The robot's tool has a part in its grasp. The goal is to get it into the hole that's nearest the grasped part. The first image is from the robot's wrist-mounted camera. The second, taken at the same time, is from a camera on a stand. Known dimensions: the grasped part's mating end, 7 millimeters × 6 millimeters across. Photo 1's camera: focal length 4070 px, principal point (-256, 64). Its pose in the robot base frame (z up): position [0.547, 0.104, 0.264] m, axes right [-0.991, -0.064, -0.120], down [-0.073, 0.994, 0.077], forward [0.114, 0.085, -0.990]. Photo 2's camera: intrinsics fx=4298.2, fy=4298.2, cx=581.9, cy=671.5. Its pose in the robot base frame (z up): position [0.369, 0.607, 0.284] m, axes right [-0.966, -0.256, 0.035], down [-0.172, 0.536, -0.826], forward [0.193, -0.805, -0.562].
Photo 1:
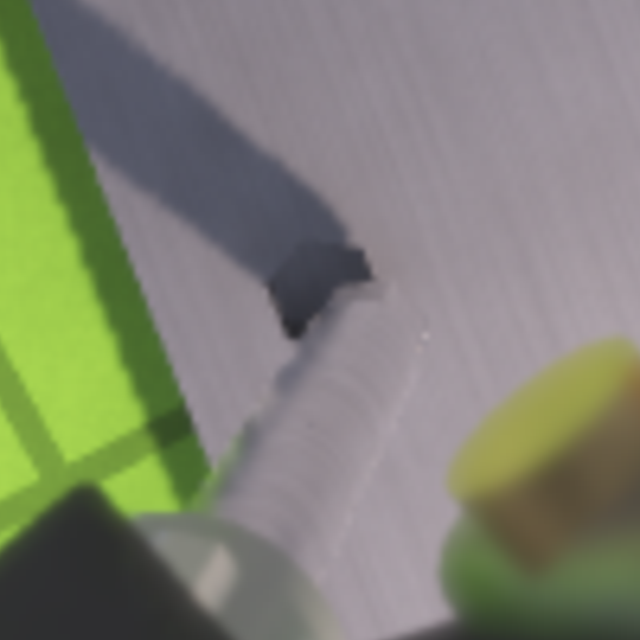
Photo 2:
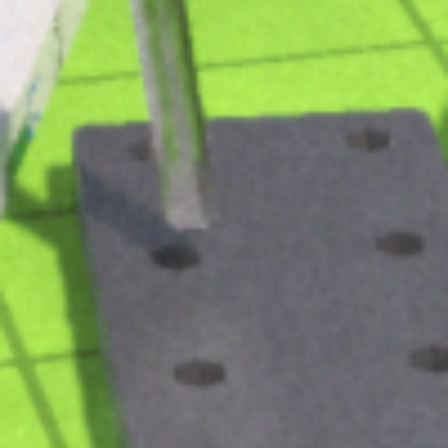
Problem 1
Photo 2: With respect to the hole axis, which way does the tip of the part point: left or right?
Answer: right
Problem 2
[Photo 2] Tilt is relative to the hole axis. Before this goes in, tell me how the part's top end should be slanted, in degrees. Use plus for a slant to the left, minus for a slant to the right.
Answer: -7°
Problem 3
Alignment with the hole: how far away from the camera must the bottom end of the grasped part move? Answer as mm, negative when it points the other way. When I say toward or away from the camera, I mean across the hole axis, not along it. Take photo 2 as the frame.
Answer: +2.0
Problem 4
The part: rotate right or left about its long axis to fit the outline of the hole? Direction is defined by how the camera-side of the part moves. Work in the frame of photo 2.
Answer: left
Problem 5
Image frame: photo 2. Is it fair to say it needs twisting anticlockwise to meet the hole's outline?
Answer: No
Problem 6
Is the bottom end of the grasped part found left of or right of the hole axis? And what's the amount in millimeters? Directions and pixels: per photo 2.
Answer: right, 2.4 mm
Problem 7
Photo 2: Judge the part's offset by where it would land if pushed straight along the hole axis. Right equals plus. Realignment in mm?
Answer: -2.4 mm
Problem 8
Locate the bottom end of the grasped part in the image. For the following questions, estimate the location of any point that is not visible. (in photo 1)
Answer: (374, 330)
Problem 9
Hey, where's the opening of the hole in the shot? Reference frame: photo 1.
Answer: (324, 294)
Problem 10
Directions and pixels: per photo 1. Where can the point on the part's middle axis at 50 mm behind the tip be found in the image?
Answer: (281, 496)
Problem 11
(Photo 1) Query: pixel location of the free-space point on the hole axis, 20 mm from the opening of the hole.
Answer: (332, 340)
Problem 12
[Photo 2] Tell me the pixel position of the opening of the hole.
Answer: (175, 257)
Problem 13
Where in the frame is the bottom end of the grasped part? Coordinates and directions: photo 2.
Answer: (193, 220)
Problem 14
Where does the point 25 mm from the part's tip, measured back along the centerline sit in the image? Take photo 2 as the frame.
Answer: (165, 46)
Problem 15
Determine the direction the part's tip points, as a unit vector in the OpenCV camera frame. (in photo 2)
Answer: [0.09, 0.82, 0.56]
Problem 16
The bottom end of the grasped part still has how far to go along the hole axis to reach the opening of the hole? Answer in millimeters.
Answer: 6.5 mm
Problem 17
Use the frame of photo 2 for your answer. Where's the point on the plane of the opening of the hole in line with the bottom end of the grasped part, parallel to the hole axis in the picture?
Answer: (193, 264)
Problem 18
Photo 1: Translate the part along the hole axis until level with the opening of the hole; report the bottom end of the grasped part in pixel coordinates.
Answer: (371, 315)
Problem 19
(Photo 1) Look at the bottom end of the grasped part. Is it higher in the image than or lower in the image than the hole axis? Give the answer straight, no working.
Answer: lower
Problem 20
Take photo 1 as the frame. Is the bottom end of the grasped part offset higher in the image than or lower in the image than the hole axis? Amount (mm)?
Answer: lower, 1.3 mm
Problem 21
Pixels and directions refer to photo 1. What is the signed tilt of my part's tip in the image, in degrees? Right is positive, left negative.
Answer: 7°
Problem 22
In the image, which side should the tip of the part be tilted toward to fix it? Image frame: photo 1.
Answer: Left
